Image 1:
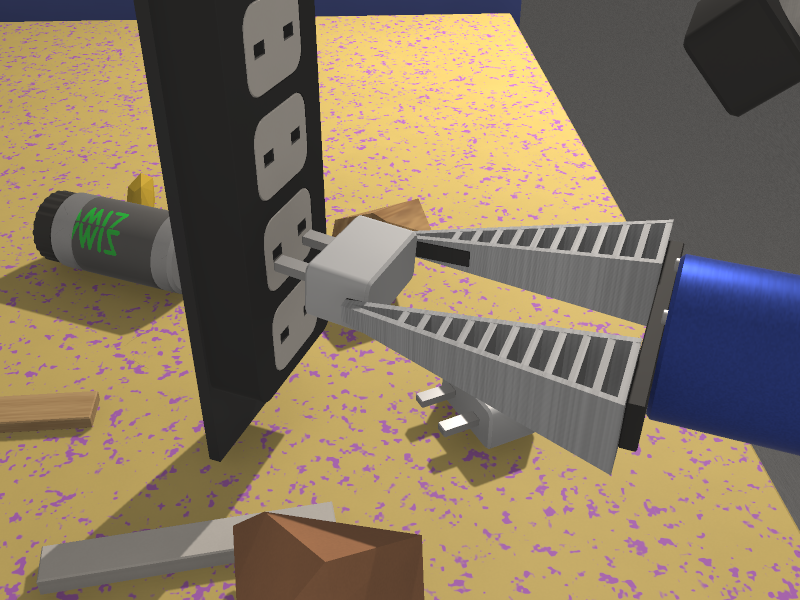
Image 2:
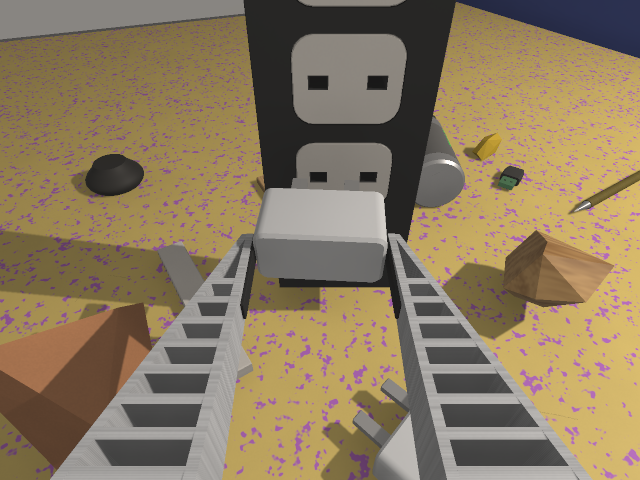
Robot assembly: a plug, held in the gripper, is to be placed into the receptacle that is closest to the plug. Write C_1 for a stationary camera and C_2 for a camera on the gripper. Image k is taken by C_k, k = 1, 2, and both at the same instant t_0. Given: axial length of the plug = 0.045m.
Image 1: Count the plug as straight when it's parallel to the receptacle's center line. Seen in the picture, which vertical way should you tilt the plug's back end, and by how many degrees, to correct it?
Up, 5°
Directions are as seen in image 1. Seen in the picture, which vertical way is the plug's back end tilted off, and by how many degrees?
Down, 5°
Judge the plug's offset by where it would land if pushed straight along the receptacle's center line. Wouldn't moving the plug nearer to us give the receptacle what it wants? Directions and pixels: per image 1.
No
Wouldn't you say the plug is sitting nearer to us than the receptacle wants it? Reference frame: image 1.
Yes
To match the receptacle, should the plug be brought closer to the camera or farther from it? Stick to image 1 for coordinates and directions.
Farther
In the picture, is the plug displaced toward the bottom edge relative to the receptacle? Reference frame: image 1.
Yes
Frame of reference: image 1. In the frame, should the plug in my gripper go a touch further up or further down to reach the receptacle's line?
up
